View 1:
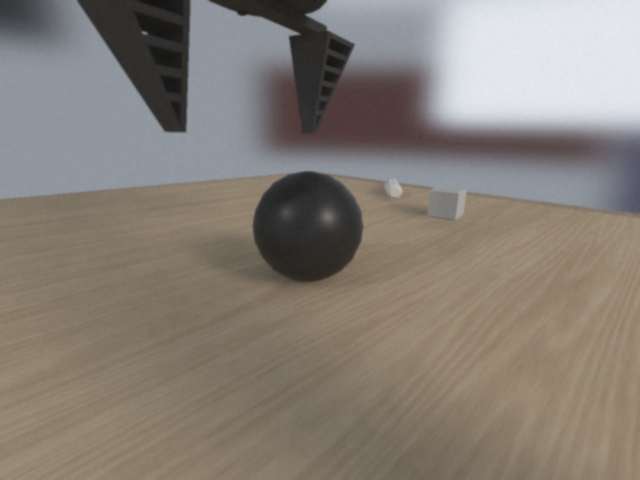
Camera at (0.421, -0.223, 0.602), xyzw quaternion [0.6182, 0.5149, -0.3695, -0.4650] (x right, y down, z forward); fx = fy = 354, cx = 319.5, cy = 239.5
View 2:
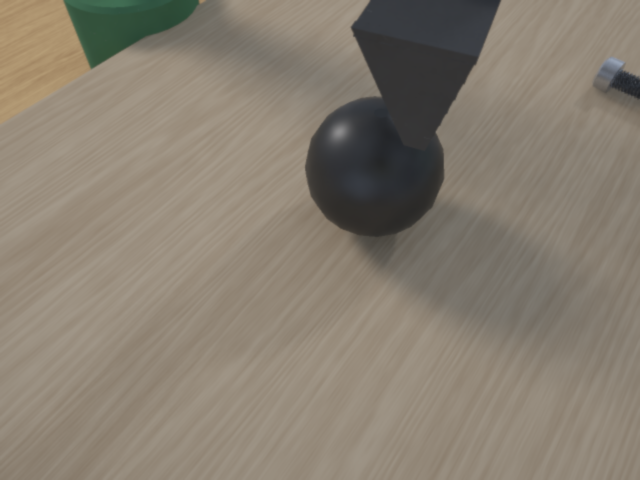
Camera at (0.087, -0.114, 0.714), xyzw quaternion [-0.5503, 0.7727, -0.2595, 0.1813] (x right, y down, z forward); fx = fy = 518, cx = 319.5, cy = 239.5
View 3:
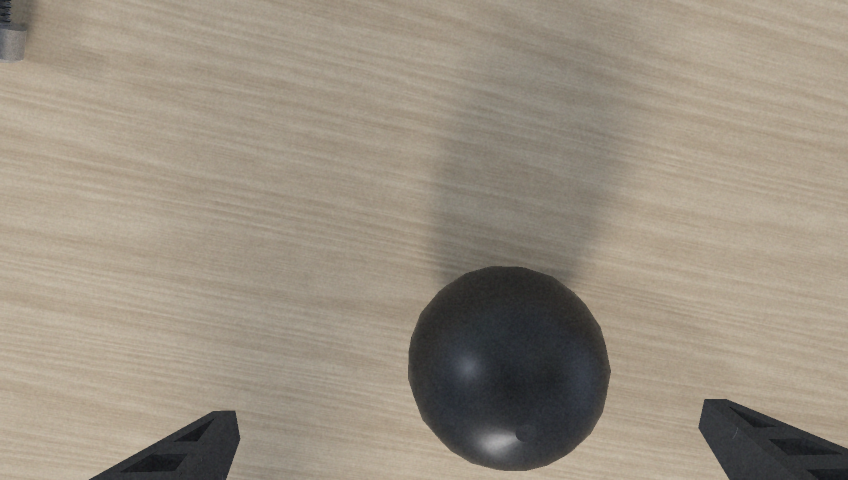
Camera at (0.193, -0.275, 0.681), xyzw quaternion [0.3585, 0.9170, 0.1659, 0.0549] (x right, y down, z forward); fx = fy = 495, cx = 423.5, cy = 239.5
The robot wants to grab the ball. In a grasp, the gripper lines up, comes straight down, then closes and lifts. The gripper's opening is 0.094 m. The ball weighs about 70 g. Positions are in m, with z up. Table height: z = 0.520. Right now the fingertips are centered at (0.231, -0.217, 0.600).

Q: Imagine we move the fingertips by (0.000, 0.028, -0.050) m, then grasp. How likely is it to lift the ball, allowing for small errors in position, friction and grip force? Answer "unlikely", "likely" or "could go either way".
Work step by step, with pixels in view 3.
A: Open fingertips: (360, 367) and (660, 360)
Their height above the table: 0.030 m
Way in: clear.
The fingers overlap it by 0.031 m from their tips.
Width at the pads: 0.060 m
Once gripped, the pads press on it head-on.
Weight: about 70 g
Center of mass: (505, 363), 0.000 m horizontally from the middle of where it's gripped
The pads can hold that.
Answer: likely

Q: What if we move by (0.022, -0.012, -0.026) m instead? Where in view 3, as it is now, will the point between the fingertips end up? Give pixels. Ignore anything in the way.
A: (363, 371)

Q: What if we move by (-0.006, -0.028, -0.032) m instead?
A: (401, 251)

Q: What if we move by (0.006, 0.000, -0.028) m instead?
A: (441, 357)
